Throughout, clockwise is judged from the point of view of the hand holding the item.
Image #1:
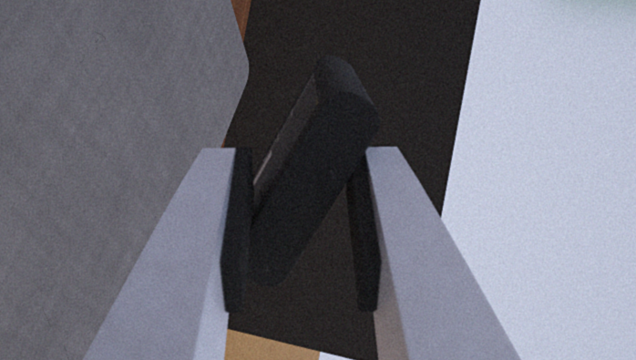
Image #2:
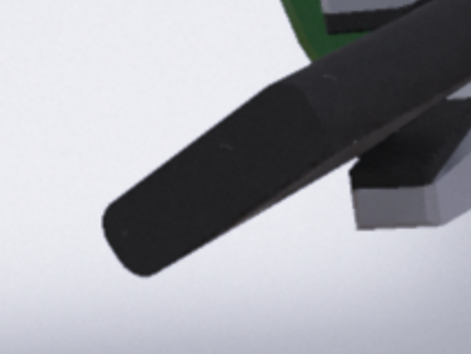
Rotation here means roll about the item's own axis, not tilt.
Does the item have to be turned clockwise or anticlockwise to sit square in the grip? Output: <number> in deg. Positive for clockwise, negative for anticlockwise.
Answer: -29.8
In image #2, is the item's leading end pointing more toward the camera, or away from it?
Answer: toward
